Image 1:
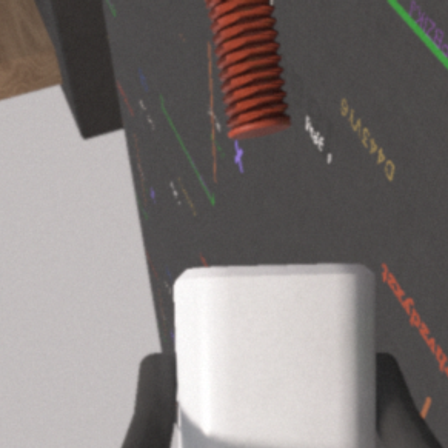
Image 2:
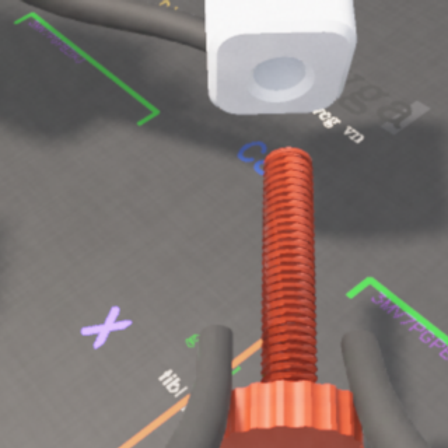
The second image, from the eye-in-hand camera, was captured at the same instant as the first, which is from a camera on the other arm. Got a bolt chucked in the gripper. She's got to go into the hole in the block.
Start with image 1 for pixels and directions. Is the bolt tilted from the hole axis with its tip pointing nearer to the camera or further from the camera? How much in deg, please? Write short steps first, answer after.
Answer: Tip at (260, 132)
20 mm back along its center line: (242, 16)
If it were straight, that would be at (257, 17)
The difference has a component of 4.2 px nearer to the camera
At about 2.23 px/mm, that's 4.2 / 2.23 = 1.9 mm
Its tail end leans asin(1.9 / 20) = 5° that way, so its tip points further from the camera
So: further, 5°
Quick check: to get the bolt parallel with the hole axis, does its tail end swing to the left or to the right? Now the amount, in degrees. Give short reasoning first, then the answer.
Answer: Tip at (260, 132)
20 mm back along its center line: (242, 16)
If it were straight, that would be at (257, 17)
The difference has a component of 15.5 px to the left
At about 5.64 px/mm, that's 15.5 / 5.64 = 2.7 mm
Its tail end leans asin(2.7 / 20) = 8° that way, so its tip points to the right
So: right, 8°
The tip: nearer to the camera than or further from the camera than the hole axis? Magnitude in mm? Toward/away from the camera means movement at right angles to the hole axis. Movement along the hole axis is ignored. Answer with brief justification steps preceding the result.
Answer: Image 1: tip at (260, 132), hole at (276, 271)
Image 2: tip at (287, 163), hole at (280, 80)
Let g be the gap along the axis, d the offset away from image 1's camera, and s the offset to the right in image 1
s ≈ -2.5 mm
In image 1 it looks 25.1 mm out along the axis: 1.0 g - 0.06 d = 25.1
In image 2 it looks 0.4 mm across the axis (right is positive): 0.96 d - 0.28 s = 0.4
Solving: g = 25.1 mm, d = -0.3 mm
So: nearer, 0.3 mm
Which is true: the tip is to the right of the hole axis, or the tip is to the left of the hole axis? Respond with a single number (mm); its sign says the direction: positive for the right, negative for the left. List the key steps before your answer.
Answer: Tip at (260, 132), hole at (276, 271)
Gap along the axis ≈ 25.1 mm
Pushed straight in, it lands at (263, 271)
Its miss has a component of 13.4 px to the left
Scale that way ≈ 5.45 px/mm
Offset = 13.4 / 5.45 = 2.5 mm
So: -2.5
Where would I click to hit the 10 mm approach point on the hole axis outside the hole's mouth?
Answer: (275, 216)
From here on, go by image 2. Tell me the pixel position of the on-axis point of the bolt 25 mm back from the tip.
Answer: (288, 252)
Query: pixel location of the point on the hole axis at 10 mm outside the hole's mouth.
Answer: (282, 114)
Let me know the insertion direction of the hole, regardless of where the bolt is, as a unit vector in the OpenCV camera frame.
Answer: [-0.04, -0.96, 0.27]
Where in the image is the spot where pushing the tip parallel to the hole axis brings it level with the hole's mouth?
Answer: (281, 74)
